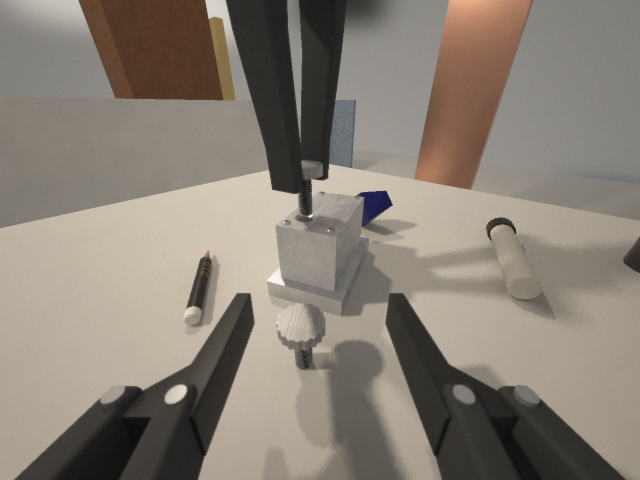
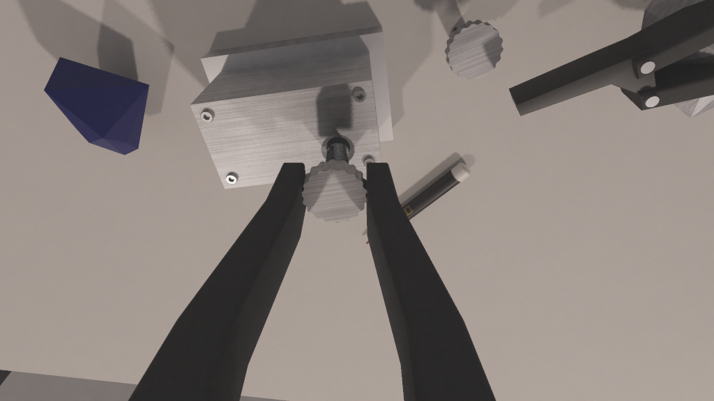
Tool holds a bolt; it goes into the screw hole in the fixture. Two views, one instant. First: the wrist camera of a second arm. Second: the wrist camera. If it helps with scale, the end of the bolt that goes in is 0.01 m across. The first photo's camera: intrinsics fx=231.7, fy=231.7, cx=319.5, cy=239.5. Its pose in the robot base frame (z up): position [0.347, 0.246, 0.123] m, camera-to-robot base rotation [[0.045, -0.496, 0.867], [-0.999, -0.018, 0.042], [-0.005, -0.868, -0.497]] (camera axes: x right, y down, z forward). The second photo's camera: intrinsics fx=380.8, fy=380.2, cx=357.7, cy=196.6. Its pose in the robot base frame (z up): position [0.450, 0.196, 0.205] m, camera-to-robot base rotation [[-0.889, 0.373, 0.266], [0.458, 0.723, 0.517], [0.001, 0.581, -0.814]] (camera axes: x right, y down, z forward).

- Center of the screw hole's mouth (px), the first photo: (305, 217)
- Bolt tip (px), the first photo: (305, 213)
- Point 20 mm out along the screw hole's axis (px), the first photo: (304, 189)
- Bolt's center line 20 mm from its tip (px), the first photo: (304, 184)
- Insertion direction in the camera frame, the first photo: [0.00, 0.87, 0.50]
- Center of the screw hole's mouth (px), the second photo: (337, 149)
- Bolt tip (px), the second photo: (338, 152)
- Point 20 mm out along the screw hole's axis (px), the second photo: (335, 174)
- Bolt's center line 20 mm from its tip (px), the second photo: (336, 177)
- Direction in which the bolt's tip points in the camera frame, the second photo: [0.00, -0.58, 0.81]
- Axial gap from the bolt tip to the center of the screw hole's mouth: 3 mm
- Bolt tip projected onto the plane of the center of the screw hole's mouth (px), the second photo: (338, 149)
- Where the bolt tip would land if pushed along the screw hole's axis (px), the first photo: (305, 217)
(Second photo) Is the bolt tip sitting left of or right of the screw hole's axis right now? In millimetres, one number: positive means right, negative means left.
0
